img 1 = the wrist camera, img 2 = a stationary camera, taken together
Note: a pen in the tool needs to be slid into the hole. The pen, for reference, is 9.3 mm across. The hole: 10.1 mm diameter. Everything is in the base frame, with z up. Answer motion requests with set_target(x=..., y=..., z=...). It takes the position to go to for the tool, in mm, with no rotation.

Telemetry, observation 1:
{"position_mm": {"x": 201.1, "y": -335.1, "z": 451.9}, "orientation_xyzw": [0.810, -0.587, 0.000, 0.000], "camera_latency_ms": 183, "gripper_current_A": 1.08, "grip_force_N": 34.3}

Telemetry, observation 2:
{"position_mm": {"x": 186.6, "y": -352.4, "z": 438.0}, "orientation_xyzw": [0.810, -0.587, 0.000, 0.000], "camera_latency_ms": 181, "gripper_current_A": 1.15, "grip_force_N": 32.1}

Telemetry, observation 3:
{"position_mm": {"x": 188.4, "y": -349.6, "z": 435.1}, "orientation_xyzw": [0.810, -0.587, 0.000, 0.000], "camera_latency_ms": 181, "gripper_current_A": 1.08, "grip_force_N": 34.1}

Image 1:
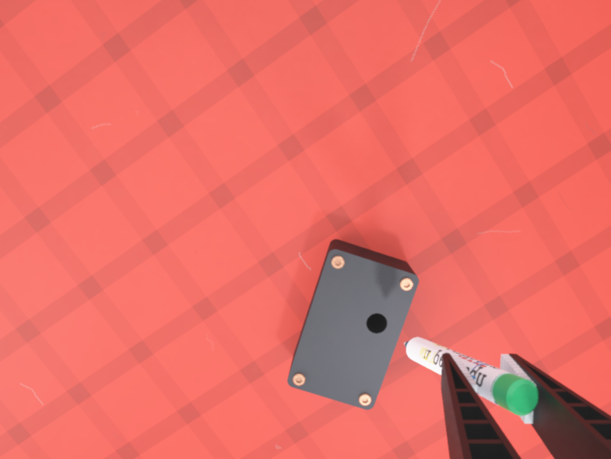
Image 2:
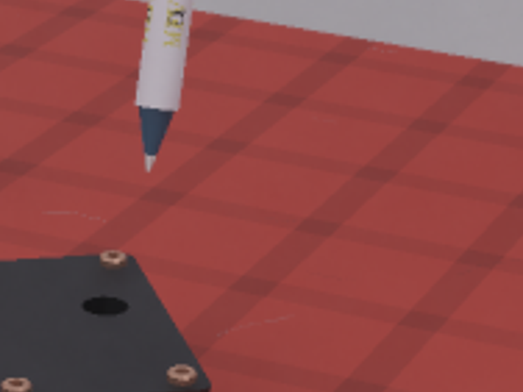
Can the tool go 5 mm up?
set_target(x=188.4, y=-349.6, z=440.1)

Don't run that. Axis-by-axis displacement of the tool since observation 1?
{"x": -12.7, "y": -14.5, "z": -16.8}
